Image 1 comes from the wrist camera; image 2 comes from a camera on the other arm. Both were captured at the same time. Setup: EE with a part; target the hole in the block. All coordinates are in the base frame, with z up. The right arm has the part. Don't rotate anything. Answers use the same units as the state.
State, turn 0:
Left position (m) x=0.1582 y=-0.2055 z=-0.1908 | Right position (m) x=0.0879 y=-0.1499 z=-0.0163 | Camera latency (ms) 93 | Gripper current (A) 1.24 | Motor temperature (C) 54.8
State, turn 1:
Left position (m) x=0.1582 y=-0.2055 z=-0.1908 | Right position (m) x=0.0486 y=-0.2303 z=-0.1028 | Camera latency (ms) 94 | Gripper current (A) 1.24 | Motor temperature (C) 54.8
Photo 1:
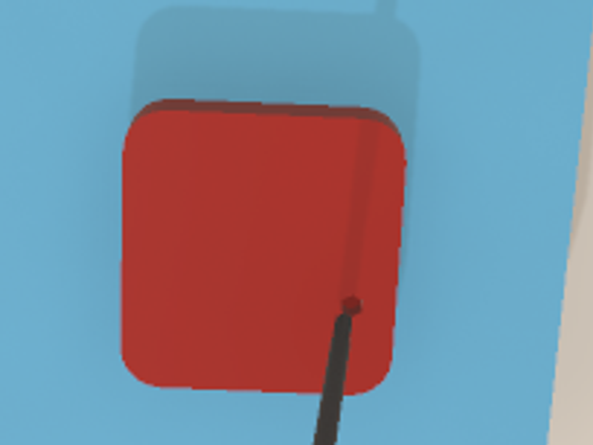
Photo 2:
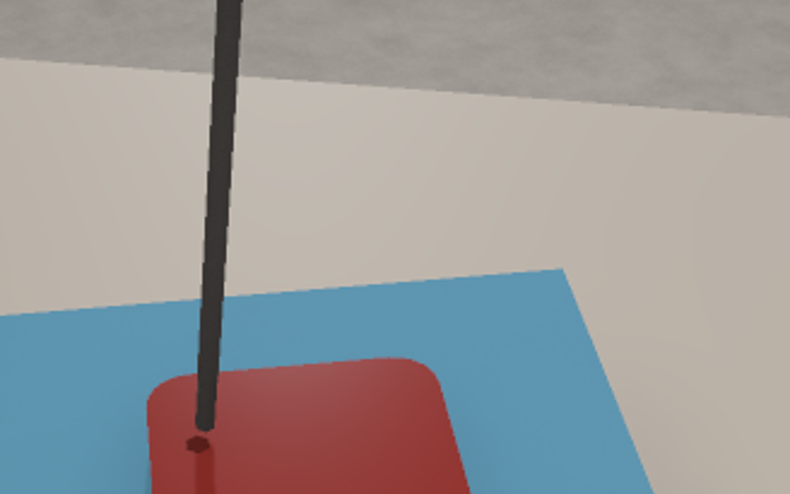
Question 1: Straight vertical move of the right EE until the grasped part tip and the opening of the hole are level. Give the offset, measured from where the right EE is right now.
x=0.0000 y=0.0000 z=-0.0017
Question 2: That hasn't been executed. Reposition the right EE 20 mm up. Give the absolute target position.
x=0.0486 y=-0.2303 z=-0.0828
